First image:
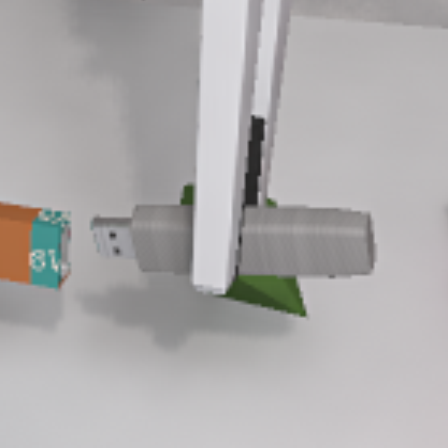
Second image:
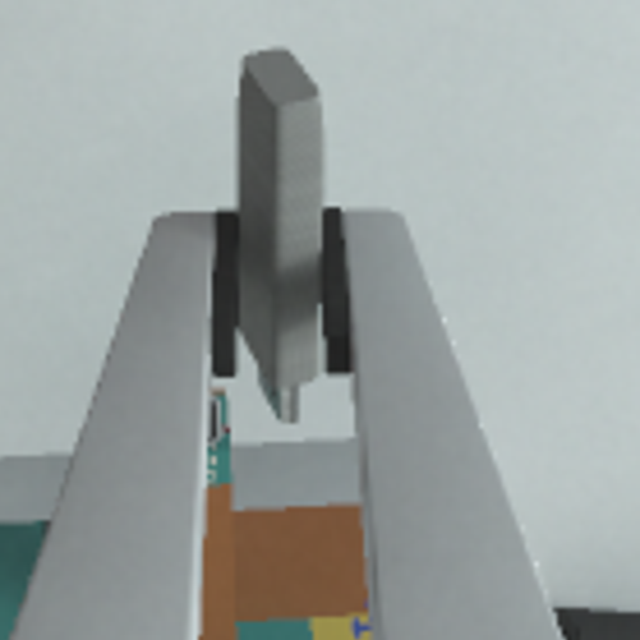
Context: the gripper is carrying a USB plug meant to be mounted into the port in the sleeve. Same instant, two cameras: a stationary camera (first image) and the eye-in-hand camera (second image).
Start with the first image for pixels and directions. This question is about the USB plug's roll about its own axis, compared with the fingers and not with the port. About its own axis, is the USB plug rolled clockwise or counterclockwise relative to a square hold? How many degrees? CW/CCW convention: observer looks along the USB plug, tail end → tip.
counterclockwise, 22 deg
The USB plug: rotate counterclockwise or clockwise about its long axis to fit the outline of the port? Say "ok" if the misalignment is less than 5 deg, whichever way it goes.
clockwise
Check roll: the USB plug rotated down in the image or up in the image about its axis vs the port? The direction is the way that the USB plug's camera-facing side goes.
down
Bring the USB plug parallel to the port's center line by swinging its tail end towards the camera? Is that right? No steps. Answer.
no
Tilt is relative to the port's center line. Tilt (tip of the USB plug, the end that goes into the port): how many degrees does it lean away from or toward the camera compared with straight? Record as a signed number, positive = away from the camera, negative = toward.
4°
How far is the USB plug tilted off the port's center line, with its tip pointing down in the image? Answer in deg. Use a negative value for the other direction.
7
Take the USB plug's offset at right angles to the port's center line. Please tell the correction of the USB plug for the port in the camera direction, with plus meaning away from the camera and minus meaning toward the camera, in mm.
+11.3 mm
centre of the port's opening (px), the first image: [64, 251]
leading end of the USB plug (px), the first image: [97, 237]
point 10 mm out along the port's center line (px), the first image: [120, 260]
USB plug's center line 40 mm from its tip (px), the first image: [341, 243]
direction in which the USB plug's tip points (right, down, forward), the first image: [-0.93, -0.03, 0.37]
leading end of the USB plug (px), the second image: [278, 400]
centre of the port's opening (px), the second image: [203, 419]
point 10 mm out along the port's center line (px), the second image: [200, 349]
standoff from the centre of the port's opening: 8.2 mm
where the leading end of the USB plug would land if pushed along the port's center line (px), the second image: [279, 458]
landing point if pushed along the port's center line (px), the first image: [49, 229]
